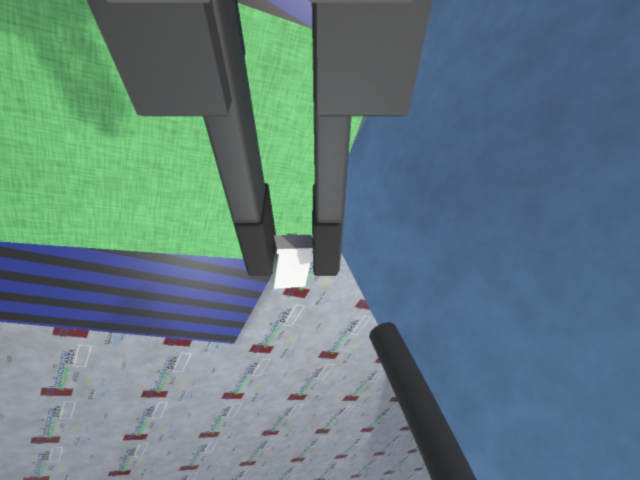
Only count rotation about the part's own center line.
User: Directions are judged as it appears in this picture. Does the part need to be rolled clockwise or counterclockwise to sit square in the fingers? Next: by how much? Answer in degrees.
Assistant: clockwise, 15 degrees

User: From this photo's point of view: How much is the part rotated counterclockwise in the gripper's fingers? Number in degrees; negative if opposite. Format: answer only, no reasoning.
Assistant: 15

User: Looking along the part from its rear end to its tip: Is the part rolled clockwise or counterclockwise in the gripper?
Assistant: counterclockwise

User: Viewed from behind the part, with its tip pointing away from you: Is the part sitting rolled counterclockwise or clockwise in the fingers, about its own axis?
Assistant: counterclockwise
